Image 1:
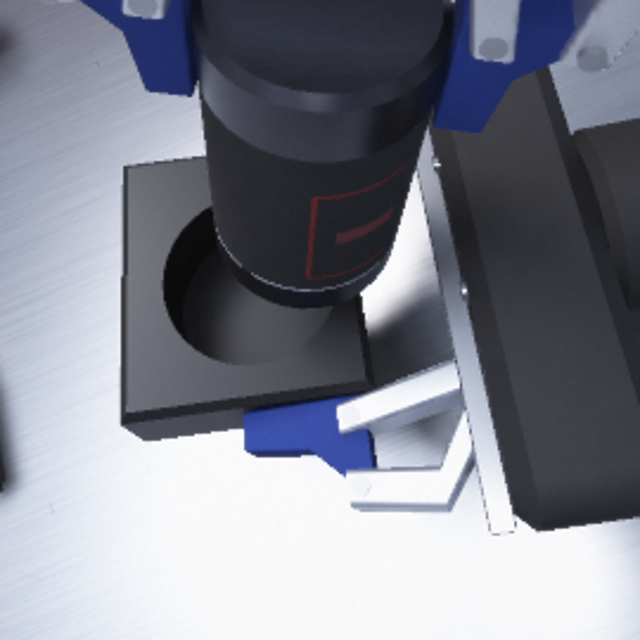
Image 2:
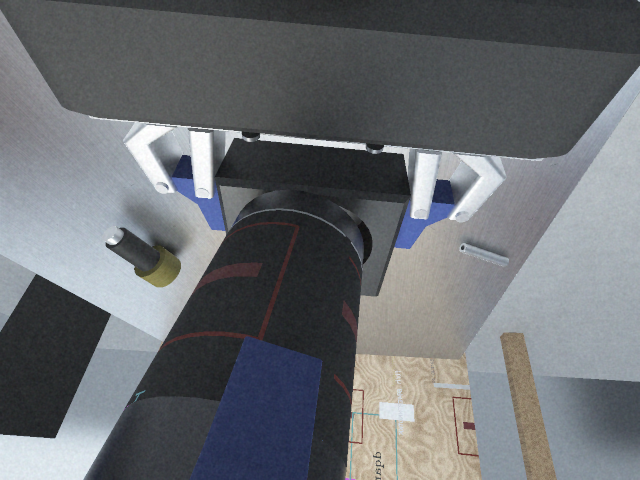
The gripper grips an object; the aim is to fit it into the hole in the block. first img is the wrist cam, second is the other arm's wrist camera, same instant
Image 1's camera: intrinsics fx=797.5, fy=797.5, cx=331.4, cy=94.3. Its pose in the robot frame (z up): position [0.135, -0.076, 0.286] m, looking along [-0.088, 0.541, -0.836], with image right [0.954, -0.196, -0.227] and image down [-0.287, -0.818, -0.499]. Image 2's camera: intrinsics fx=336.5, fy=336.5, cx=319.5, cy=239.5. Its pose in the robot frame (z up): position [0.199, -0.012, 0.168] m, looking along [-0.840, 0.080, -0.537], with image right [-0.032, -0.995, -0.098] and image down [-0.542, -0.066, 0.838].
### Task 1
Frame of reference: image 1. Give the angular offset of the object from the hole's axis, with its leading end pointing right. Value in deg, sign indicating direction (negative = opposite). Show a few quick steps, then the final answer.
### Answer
Leading end at (305, 226)
50 mm back along its center line: (315, 104)
If it were straight, that would be at (290, 125)
The difference has a component of 29.9 px right
At about 5.19 px/mm, that's 29.9 / 5.19 = 5.8 mm
Its back end leans asin(5.8 / 50) = 7° that way, so its leading end points left
=> -7
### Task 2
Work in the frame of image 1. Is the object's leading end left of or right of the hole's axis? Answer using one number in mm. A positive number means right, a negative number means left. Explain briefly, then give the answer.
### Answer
Leading end at (305, 226), hole at (250, 274)
Gap along the axis ≈ 14.3 mm
Pushed straight in, it lands at (309, 247)
Its miss has a component of 63.4 px right
Scale that way ≈ 3.91 px/mm
Offset = 63.4 / 3.91 = 16.2 mm
=> 16.2
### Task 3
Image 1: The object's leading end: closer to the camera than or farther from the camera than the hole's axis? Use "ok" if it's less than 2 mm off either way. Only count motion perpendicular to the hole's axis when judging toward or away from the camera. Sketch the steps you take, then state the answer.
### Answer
Image 1: leading end at (305, 226), hole at (250, 274)
Image 2: leading end at (299, 242), hole at (315, 244)
Let g be the gap along the axis, d the offset away from image 1's camera, and s the offset to the right in image 1
s ≈ 16.2 mm
In image 1 it looks 6.1 mm out along the axis: 0.35 g + 0.93 d - 0.1 s = 6.1
In image 2 it looks -0.1 mm out along the axis: 0.73 g + 0.11 d - 0.67 s = -0.1
Solving: g = 14.3 mm, d = 2.9 mm
=> farther
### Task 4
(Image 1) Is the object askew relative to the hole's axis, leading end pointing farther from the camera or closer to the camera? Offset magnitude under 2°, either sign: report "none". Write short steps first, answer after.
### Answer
If it were straight, the object would be seen about 23° from end-on
It's seen about 28° from end-on
Its back end leans 28 - 23 = 5° farther from the camera, so its leading end points closer to the camera
=> closer
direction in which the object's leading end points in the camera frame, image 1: [-0.06, 0.60, 0.80]
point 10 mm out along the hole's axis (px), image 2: (313, 264)
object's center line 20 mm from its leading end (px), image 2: (285, 286)
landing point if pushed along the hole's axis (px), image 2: (303, 214)
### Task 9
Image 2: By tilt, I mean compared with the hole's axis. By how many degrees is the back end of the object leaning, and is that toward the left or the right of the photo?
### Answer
5°, toward the left.
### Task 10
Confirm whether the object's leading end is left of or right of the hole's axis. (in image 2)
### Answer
left
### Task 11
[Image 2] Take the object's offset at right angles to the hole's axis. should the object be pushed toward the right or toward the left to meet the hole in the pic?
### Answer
toward the right
